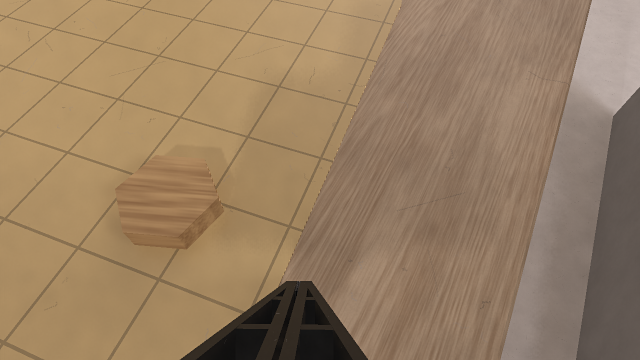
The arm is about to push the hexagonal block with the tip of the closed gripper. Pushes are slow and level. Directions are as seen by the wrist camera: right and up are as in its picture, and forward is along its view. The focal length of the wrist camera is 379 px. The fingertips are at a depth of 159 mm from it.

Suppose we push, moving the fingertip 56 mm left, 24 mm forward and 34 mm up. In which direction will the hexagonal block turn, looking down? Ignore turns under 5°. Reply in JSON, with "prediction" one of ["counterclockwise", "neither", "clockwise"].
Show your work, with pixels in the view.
The push goes from [299, 300] to [185, 213].
In the view, it goes mostly left.
The center of mass is at [170, 200].
The push's line passes through the center of mass.
Pushing left, through the center of mass, slides it with almost no turn.
Answer: {"prediction": "neither"}

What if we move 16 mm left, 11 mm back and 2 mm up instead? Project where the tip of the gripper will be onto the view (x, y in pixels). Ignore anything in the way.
[256, 303]

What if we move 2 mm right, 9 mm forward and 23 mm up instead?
[304, 242]
